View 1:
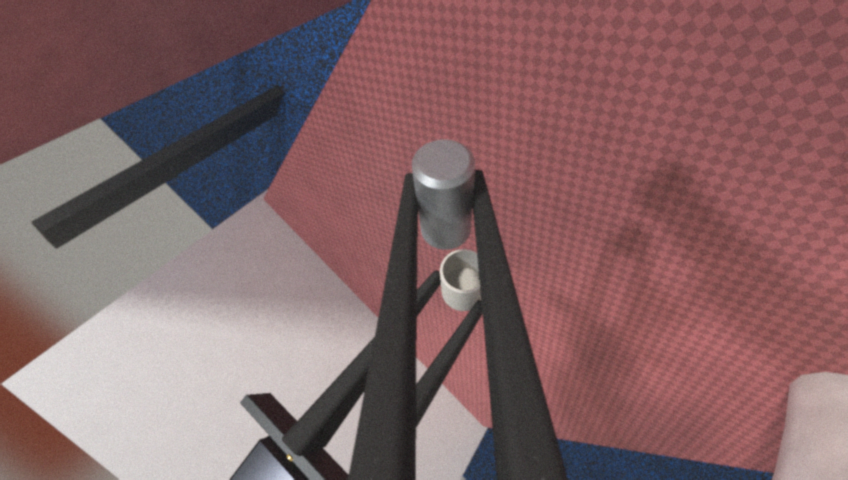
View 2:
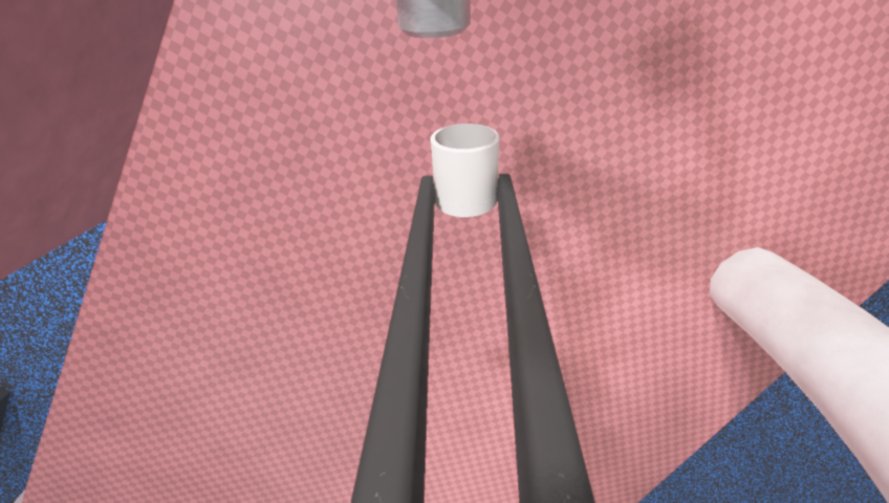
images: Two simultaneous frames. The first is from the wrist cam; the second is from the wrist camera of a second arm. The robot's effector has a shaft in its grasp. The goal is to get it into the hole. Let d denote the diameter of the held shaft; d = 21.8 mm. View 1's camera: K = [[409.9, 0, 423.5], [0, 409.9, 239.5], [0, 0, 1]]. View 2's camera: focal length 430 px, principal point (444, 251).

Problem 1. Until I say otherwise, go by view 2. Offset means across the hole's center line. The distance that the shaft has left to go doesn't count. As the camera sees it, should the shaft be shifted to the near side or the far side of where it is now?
the far side
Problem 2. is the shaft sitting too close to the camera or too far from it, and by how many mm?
too close to the camera, 3 mm
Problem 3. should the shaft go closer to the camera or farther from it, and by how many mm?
farther from the camera, 3 mm
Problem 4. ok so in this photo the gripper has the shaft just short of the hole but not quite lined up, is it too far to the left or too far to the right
too far to the left
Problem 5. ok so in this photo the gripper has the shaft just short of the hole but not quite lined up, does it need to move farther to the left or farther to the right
farther to the right
